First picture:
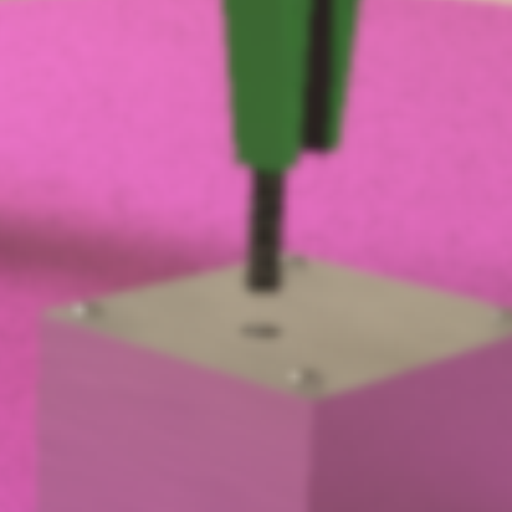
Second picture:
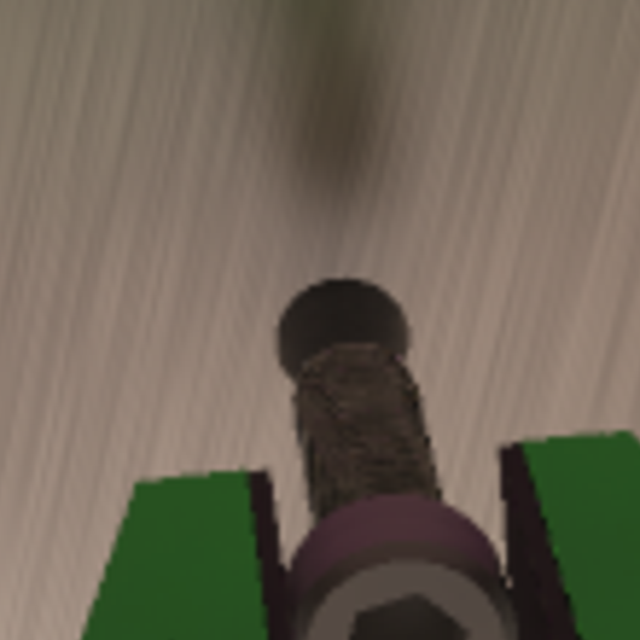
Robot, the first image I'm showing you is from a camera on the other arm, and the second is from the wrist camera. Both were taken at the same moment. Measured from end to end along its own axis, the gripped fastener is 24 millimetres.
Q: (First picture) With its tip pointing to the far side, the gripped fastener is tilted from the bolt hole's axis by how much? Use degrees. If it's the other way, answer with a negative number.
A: 0

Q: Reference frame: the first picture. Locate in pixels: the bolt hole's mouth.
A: [261, 331]

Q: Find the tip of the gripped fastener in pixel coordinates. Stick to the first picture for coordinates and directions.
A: [263, 289]

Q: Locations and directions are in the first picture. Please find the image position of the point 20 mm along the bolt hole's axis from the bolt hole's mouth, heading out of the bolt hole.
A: [267, 199]

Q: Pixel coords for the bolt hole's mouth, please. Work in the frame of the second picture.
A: [342, 339]

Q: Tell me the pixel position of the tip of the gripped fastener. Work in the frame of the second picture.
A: [354, 397]

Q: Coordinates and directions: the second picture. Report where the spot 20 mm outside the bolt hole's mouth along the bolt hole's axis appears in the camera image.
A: [379, 534]

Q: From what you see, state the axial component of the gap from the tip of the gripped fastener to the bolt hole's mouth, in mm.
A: 6.3 mm

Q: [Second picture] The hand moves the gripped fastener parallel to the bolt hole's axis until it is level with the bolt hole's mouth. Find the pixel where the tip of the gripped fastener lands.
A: [343, 340]

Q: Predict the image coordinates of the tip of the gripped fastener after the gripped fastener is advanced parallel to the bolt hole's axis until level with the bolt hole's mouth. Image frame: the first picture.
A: [261, 331]
